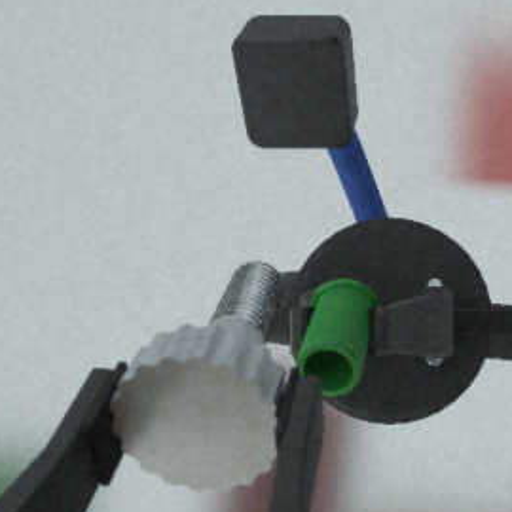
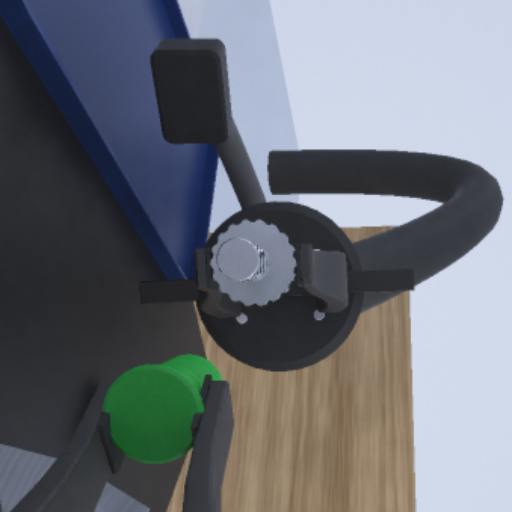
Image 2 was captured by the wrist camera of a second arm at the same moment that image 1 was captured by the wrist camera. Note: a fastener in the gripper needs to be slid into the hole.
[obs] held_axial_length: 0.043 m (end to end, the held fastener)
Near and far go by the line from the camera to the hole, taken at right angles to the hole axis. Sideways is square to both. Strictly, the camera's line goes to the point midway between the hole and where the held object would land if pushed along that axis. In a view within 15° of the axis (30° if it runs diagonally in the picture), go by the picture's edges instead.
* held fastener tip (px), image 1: (258,283)
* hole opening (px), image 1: (328,370)
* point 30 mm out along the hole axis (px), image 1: (301,462)
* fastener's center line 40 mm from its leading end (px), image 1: (202,416)
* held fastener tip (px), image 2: (237,259)
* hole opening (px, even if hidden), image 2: (190,387)
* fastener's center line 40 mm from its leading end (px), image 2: (255,263)
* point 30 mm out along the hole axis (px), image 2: (218,366)
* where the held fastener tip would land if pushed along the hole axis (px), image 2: (228,258)
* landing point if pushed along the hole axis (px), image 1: (272,256)
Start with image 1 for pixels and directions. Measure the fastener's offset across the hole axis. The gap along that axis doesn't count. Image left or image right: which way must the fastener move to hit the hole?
Image right
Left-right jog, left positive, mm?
-19 mm
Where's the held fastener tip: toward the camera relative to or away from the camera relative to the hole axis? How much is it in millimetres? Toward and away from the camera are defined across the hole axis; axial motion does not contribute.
toward, 21 mm
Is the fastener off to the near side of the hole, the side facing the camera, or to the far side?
near
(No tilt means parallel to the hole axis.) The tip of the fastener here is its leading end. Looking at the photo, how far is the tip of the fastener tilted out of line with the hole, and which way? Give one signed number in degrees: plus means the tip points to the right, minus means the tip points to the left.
-2.1°
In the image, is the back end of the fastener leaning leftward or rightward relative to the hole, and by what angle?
Rightward, 2.1°
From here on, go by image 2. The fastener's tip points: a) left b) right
b
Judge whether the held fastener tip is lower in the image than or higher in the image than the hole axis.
higher
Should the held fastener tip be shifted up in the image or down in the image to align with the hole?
down
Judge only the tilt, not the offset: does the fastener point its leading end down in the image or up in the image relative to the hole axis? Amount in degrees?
up, 0.4°
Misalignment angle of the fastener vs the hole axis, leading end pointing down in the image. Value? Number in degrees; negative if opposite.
-0.4
